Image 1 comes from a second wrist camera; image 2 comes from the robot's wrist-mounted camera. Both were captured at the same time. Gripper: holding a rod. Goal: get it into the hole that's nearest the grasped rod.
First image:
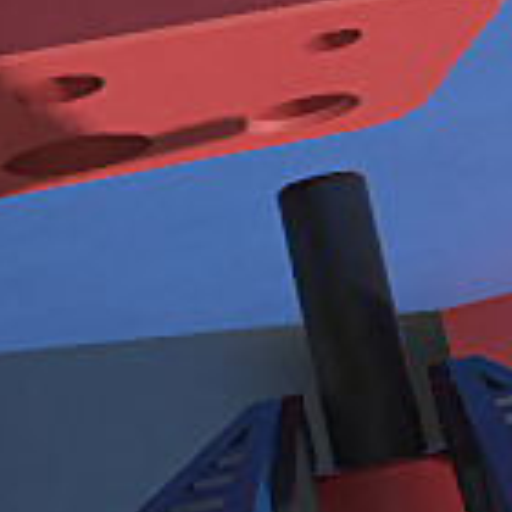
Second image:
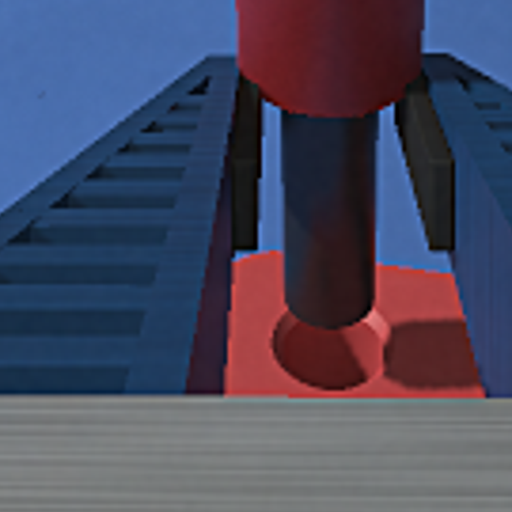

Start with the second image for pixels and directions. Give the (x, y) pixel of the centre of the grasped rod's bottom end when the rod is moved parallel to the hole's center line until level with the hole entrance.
(329, 357)

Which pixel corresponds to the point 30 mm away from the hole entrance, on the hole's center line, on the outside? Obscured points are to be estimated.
(331, 158)

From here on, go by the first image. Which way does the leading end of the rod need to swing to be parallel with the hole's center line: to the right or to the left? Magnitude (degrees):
0°

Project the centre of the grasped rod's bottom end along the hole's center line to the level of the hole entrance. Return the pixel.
(302, 108)

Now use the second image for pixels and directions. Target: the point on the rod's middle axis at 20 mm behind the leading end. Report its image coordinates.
(329, 172)

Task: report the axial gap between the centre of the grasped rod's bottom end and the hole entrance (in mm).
10.1

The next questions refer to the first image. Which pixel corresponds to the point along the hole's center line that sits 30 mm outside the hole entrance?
(351, 335)

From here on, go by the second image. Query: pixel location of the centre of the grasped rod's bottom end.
(329, 298)

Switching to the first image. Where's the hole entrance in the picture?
(300, 114)

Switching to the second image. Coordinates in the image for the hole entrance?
(332, 341)

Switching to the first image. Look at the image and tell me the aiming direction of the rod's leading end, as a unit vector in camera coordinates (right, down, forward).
[-0.21, -0.96, 0.20]

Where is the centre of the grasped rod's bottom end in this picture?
(319, 182)

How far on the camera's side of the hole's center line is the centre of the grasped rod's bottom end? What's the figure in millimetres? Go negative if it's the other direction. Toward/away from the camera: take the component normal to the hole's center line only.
2.7

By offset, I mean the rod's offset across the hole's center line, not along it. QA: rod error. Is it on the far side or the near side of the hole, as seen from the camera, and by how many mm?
Near side, 2.7 mm

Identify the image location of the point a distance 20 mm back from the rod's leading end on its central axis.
(353, 335)
